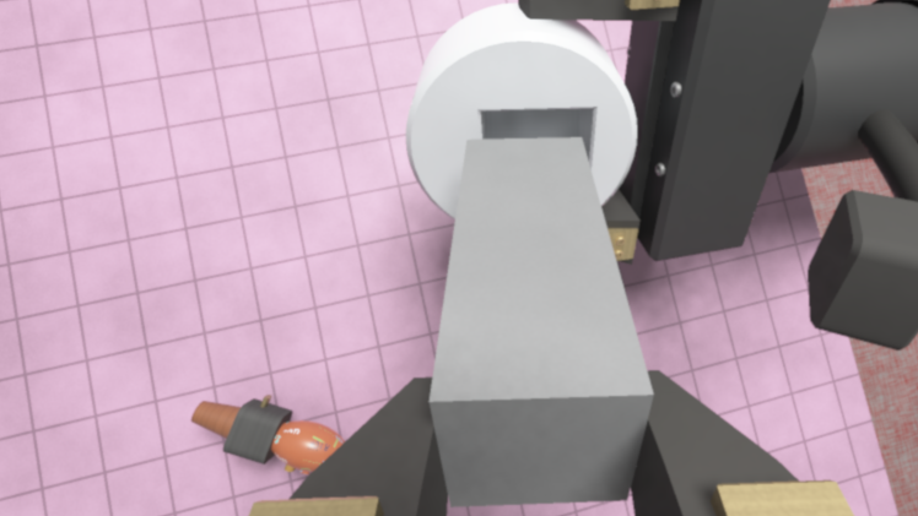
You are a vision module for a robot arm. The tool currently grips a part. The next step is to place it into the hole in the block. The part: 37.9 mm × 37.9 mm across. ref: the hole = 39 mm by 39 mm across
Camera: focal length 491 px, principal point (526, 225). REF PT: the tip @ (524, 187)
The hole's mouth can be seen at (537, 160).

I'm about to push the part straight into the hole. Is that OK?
Not yet. Tilt the part's back end 2 degrees farther from the camera, pivoting on its tip. Move the part 5.5 mm right and 3.4 mm closer to the camera. Then push it straight in.
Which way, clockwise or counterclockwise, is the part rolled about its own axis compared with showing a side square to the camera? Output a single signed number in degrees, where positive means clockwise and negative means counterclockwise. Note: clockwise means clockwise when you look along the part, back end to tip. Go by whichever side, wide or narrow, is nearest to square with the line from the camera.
+3
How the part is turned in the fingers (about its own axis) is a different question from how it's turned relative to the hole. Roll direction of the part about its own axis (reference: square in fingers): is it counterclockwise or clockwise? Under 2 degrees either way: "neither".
neither
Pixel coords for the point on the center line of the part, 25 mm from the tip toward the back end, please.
(527, 229)
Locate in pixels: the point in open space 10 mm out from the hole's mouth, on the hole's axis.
(539, 175)
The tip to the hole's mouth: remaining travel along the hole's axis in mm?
11.5 mm
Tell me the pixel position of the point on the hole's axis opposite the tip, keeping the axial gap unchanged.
(539, 177)
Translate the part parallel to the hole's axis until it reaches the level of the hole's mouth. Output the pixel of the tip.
(523, 170)
